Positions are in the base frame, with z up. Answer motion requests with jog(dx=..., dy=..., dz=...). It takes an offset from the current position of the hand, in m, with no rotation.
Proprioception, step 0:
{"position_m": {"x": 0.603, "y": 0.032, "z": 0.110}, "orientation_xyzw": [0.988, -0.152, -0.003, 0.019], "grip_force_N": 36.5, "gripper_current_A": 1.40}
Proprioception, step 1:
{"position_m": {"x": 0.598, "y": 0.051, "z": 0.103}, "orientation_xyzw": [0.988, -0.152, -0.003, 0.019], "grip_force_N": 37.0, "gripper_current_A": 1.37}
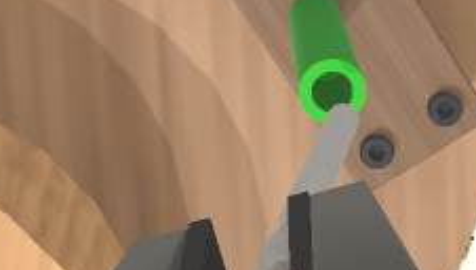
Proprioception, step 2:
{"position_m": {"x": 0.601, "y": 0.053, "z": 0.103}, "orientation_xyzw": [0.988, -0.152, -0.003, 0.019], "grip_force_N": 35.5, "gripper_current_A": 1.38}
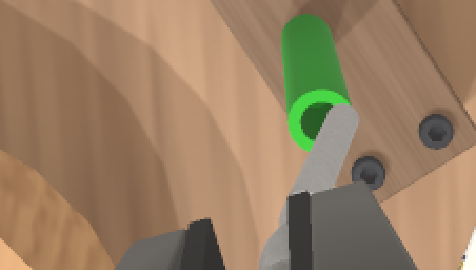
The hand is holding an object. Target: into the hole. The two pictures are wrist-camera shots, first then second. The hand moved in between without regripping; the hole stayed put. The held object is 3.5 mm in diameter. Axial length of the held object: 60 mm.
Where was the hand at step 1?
{"x": 0.598, "y": 0.051, "z": 0.103}
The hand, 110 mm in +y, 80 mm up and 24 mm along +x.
jog(dx=0.024, dy=0.110, dz=0.080)
